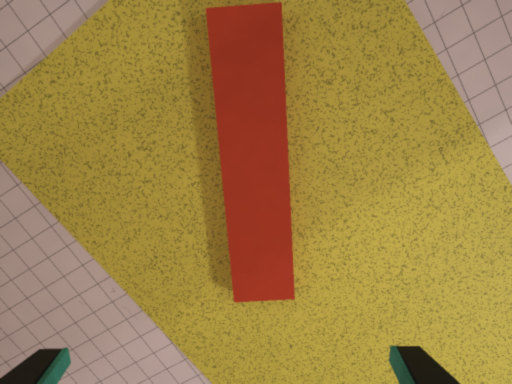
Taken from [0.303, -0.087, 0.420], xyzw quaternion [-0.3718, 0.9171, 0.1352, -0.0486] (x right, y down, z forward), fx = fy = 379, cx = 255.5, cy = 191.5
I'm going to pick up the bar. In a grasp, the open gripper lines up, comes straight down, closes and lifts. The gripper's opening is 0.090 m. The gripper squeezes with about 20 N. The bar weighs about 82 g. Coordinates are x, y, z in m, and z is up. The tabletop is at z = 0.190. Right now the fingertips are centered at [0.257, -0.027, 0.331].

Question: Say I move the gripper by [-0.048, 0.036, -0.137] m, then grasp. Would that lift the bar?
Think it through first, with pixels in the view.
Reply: Open fingertips: [194, 286] and [328, 285]
Their height above the table: 0.004 m
Way in: clear.
The fingers overlap it by 0.009 m from their tips.
Width at the pads: 0.039 m
Once gripped, the pads press on it head-on.
Weight: about 82 g
Center of mass: [255, 167], 0.083 m horizontally from the middle of where it's gripped
The pads can hold that.
Answer: Yes.
